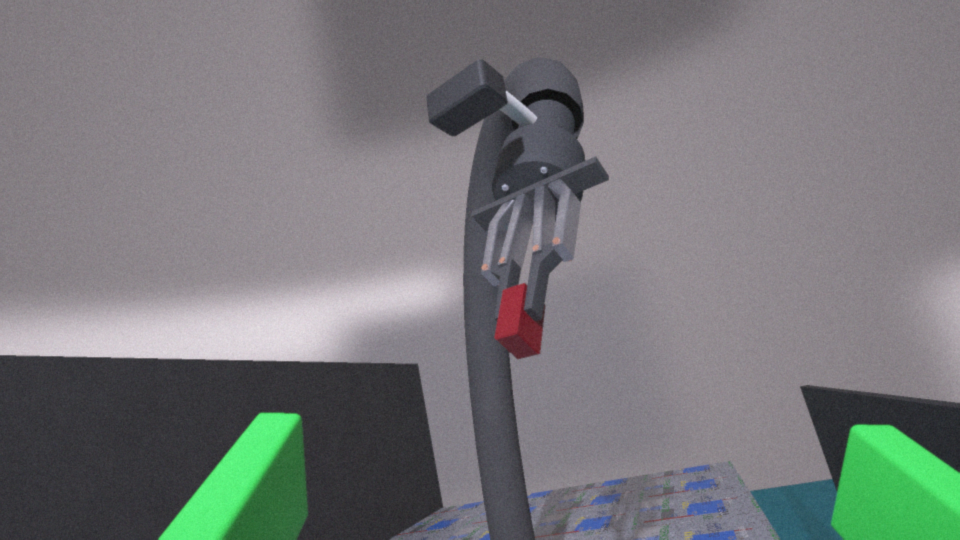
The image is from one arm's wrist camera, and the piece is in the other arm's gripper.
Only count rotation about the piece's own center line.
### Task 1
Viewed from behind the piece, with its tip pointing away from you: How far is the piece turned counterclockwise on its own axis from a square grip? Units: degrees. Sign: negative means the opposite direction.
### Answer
0
